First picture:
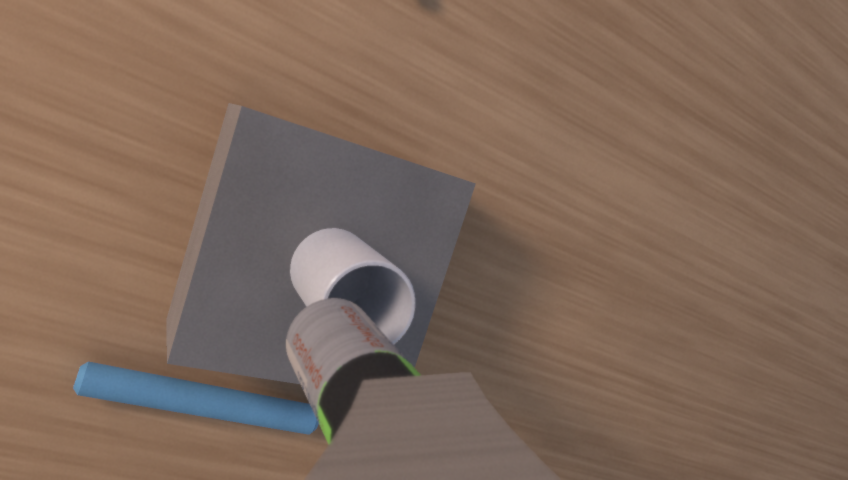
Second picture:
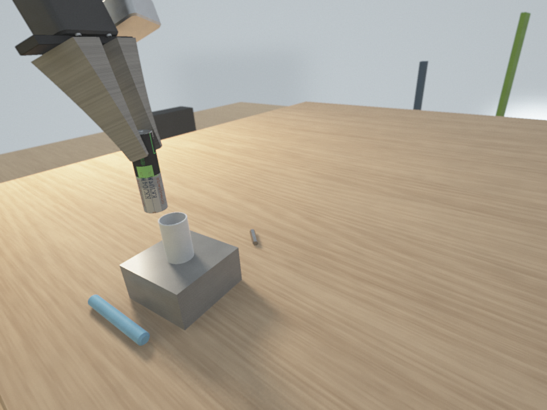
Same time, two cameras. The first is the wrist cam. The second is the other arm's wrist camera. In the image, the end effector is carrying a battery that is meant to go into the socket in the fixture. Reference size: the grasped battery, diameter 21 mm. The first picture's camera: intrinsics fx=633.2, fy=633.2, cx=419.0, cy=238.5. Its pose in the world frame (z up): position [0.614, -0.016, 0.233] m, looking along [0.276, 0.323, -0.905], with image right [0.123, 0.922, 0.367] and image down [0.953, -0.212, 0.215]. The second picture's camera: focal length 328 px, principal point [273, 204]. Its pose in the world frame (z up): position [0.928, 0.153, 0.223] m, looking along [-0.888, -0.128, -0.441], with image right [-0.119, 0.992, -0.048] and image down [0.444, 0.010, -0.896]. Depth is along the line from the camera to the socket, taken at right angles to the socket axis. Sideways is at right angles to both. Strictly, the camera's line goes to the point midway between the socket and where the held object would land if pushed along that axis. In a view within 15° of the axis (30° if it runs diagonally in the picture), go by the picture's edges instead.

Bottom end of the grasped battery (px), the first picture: [329, 339]
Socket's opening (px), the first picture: [369, 309]
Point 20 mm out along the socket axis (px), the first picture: [394, 336]
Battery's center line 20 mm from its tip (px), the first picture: [352, 373]
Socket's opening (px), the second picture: [172, 218]
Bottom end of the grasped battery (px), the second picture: [156, 208]
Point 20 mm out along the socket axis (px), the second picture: [168, 198]
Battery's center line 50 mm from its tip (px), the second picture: [144, 155]
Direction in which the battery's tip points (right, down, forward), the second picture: [0.05, 0.90, 0.44]
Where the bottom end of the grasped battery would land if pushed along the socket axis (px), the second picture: [158, 218]
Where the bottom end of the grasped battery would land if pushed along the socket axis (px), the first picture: [319, 324]
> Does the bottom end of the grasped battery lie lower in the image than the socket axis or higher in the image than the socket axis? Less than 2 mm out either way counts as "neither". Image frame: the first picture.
Lower
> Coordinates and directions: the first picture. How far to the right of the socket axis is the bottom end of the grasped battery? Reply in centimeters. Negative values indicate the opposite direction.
-1.3
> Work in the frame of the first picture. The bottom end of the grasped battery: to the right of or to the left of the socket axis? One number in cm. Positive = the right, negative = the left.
-1.3
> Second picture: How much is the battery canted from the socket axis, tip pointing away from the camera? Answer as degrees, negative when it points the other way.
0
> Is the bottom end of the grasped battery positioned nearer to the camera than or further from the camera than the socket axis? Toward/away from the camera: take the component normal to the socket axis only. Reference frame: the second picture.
Further
